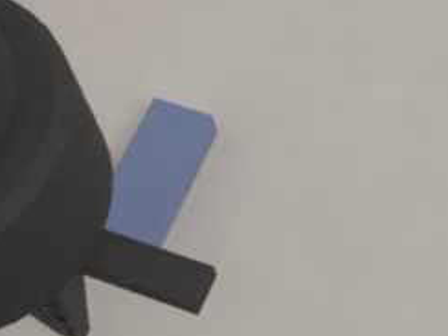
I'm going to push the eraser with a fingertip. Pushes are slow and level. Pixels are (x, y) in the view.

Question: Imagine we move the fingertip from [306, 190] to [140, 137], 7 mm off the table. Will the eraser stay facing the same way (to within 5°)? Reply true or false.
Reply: false

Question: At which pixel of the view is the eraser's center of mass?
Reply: [151, 182]

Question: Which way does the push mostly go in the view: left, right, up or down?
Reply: left
